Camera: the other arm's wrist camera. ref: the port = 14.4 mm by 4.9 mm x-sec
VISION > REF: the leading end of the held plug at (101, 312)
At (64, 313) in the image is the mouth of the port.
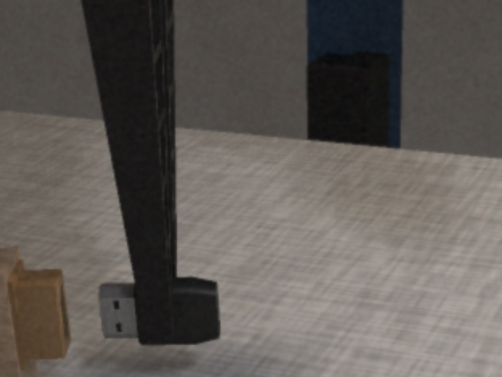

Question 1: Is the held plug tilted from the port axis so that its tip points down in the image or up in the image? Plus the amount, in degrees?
0°
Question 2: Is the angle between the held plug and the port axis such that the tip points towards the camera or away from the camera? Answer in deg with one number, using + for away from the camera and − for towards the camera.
0
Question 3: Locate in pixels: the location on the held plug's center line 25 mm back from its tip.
(201, 310)
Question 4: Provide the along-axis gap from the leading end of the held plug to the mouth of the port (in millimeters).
9.5 mm
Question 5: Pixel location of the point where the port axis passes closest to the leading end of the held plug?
(101, 313)
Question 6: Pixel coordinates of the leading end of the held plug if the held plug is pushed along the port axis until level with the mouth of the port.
(64, 313)
